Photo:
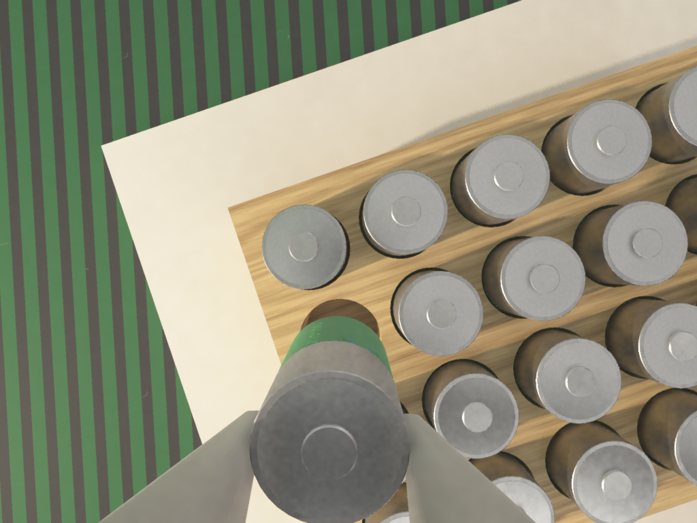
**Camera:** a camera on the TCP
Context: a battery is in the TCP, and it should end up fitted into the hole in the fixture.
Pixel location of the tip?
[337, 366]

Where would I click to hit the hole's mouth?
[340, 340]

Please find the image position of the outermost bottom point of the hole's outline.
[340, 381]

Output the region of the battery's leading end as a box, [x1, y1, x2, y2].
[286, 315, 387, 415]

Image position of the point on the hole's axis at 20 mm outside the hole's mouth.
[338, 349]

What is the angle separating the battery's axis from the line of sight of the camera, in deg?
15°

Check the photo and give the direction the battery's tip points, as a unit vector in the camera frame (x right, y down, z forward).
[0.00, -0.07, 1.00]

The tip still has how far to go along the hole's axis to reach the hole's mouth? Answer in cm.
Can't tell exactly when looking along the axis: roughly 3.20 to 5.10 cm. A look from the side would help.

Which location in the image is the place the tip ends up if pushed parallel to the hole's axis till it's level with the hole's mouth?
[340, 341]

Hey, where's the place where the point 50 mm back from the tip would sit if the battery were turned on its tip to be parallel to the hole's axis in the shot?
[328, 424]

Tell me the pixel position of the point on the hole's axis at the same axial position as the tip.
[336, 365]

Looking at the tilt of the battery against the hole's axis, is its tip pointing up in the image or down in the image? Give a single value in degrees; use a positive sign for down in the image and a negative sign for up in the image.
-5

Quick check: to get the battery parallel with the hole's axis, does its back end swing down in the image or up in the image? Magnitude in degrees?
up, 5°

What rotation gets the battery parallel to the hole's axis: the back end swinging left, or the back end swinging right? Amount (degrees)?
0°

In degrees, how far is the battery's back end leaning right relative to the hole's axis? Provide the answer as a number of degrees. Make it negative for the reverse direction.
0

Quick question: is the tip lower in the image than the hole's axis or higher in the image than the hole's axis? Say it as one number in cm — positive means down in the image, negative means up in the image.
0.03
